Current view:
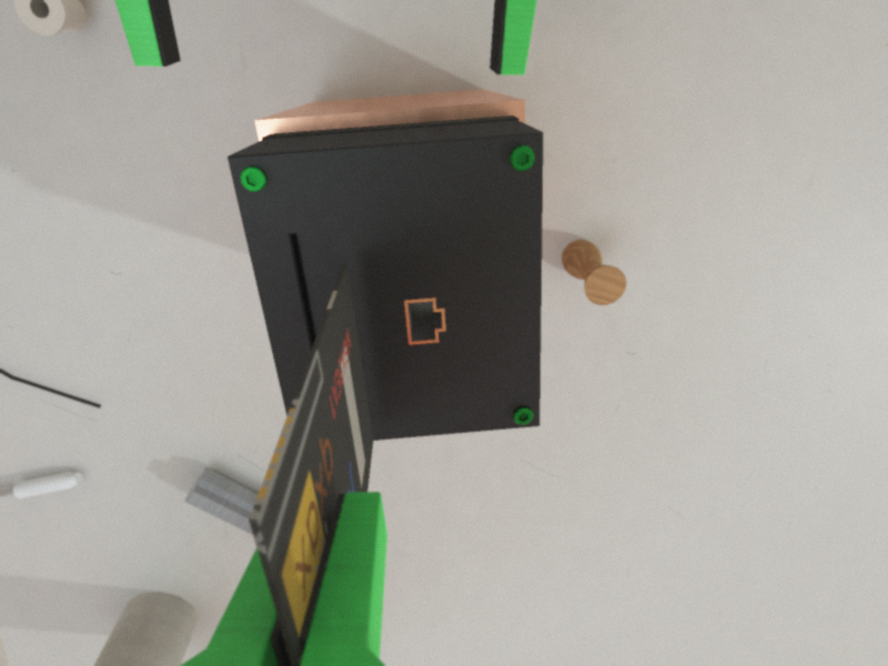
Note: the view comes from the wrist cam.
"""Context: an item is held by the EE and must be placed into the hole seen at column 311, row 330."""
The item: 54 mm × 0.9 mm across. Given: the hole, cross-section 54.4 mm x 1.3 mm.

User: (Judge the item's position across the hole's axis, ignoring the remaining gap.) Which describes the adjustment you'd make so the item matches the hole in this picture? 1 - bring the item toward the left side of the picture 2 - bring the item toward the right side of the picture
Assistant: 1
